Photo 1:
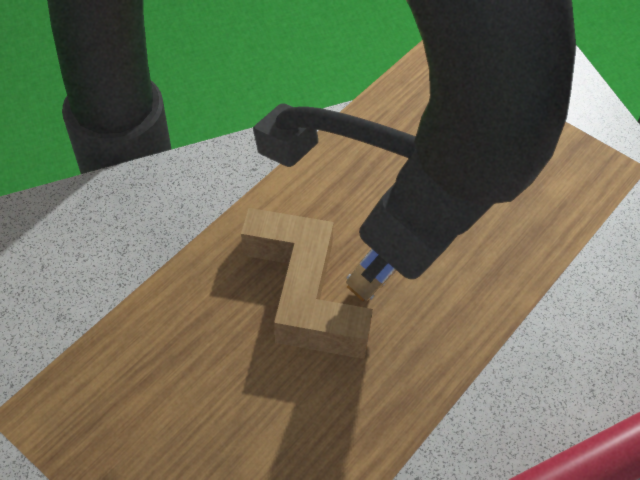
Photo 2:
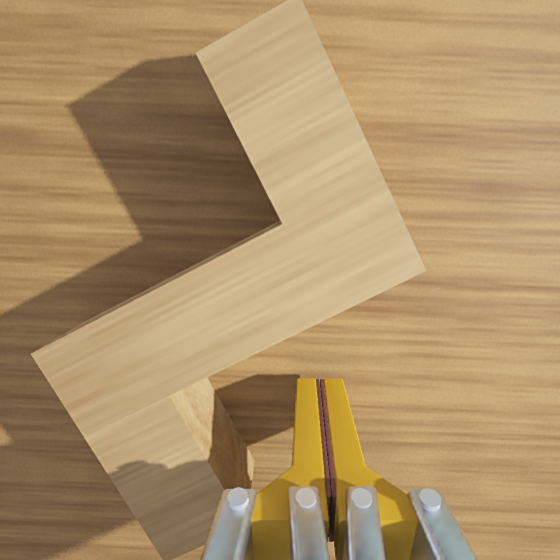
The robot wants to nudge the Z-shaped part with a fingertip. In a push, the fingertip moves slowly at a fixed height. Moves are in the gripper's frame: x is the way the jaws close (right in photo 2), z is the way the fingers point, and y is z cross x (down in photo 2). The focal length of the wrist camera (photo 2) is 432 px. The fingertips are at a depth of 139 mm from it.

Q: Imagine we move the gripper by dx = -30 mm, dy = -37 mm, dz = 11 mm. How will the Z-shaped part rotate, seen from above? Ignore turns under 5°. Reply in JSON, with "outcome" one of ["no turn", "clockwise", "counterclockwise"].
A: {"outcome": "no turn"}

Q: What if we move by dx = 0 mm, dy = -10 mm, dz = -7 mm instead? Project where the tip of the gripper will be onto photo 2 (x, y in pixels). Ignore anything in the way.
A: (321, 391)
